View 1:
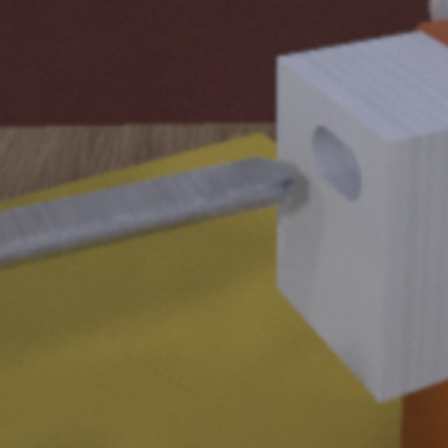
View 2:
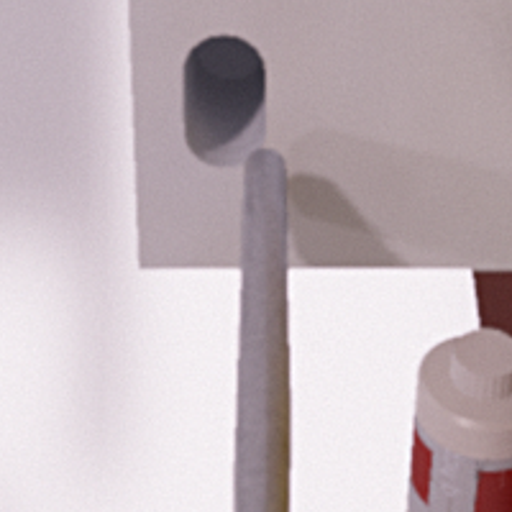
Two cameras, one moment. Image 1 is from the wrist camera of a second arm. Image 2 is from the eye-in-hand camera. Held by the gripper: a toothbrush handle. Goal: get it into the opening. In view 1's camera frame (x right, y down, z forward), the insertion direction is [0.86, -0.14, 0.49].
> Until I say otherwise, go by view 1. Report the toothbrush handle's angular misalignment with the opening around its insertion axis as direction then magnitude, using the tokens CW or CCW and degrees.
CW 3
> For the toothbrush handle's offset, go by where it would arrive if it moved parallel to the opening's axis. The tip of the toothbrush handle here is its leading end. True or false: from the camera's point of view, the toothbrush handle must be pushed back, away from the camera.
False
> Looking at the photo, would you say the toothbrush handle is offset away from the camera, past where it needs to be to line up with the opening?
Yes
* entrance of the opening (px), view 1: [335, 162]
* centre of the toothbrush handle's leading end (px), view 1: [285, 176]
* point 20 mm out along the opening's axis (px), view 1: [248, 183]
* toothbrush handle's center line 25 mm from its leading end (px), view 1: [174, 201]
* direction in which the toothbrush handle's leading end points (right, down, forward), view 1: [0.87, -0.13, 0.48]
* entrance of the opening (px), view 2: [224, 102]
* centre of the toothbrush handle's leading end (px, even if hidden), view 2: [263, 182]
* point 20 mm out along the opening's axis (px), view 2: [220, 162]
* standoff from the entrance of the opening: 7.1 mm
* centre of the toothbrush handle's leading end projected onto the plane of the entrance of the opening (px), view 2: [263, 160]
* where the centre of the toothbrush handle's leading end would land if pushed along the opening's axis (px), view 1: [314, 169]
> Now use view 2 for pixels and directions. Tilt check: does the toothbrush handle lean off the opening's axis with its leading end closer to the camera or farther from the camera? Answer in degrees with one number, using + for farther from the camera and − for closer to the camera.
-1
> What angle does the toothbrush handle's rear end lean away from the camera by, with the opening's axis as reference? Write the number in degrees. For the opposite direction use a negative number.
+1
